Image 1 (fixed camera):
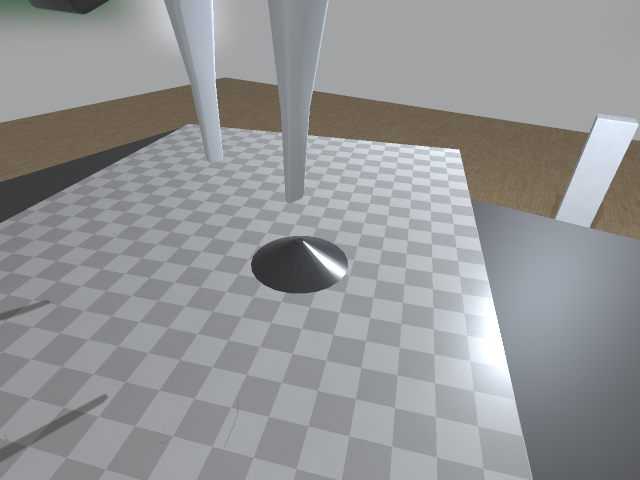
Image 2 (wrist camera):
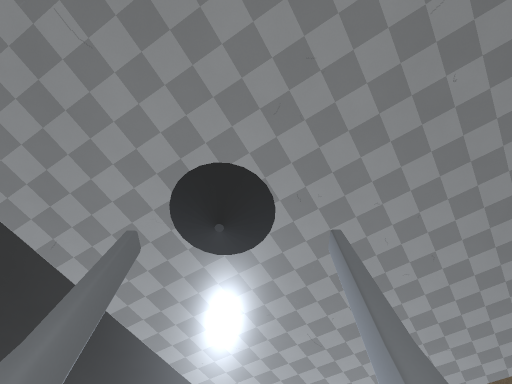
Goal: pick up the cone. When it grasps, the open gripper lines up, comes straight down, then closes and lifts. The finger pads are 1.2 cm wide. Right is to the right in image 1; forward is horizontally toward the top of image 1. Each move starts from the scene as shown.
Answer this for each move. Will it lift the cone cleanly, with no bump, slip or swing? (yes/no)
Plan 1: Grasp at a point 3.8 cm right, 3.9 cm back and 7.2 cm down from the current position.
no
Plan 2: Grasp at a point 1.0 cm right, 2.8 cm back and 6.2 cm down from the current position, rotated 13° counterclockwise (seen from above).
no
